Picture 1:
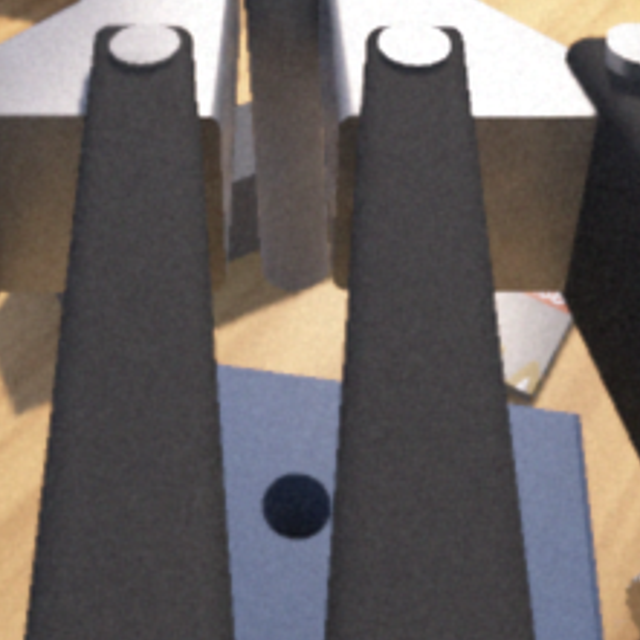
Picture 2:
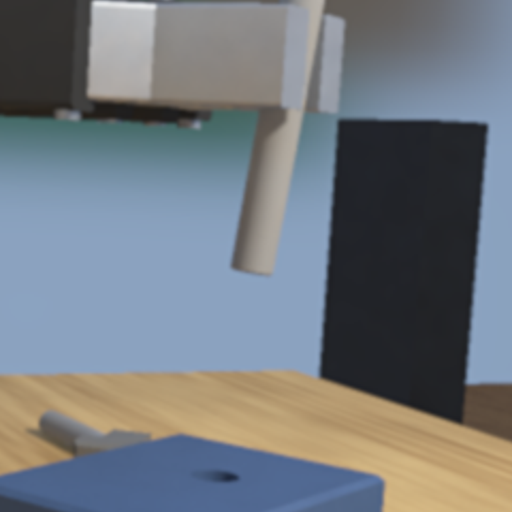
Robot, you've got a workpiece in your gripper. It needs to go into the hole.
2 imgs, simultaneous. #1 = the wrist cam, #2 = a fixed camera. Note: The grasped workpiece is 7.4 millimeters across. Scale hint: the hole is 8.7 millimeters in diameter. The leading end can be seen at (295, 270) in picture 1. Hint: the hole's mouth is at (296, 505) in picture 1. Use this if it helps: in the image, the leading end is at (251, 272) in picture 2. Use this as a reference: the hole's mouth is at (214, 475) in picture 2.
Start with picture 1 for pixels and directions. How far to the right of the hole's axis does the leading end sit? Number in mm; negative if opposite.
0

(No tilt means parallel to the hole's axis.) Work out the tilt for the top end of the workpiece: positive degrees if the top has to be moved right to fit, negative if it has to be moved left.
+3°

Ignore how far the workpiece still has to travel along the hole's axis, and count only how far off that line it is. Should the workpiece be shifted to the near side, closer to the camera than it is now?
Yes

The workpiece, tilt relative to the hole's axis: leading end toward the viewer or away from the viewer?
Toward
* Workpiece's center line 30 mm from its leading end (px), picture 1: (282, 29)
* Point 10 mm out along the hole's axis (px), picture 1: (297, 455)
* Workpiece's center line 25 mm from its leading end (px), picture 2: (278, 127)
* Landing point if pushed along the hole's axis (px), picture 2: (237, 479)
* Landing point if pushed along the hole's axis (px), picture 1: (293, 474)
